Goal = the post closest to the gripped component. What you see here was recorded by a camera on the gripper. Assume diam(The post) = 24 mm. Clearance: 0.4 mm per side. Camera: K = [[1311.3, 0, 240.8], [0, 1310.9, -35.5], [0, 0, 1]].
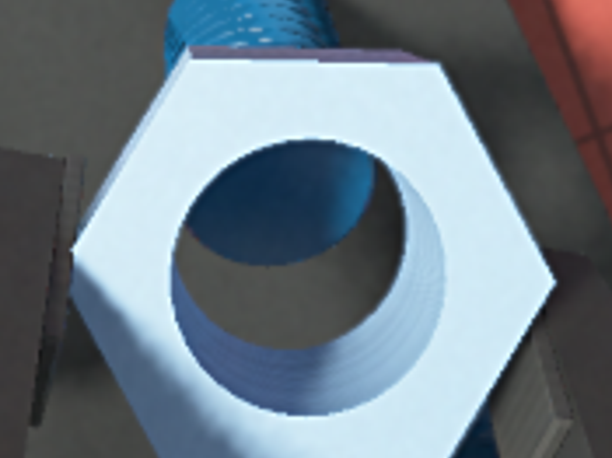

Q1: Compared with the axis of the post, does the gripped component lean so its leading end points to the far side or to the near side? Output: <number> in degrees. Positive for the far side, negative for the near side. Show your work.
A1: Leading end at (289, 231)
20 mm back along its center line: (308, 276)
If it were straight, that would be at (312, 353)
The difference has a component of 67.1 px to the near side
At about 9.2 px/mm, that's 67.1 / 9.2 = 7.3 mm
Its tail end leans asin(7.3 / 20) = 21° that way, so its leading end points to the far side
Answer: 21
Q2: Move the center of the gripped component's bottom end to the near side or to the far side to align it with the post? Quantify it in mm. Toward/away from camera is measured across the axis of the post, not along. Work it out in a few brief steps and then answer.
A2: Leading end at (289, 231), post at (273, 182)
Gap along the axis ≈ 9.6 mm
Pushed straight on, it lands at (281, 183)
Its miss has a component of 2.5 px to the far side
Scale that way ≈ 7.77 px/mm
Offset = 2.5 / 7.77 = 0.3 mm
Answer: 0.3 mm to the near side
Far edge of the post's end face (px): (288, 263)
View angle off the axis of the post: 31 deg
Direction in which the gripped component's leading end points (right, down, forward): [-0.05, 0.00, 1.00]
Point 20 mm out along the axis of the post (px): (291, 289)
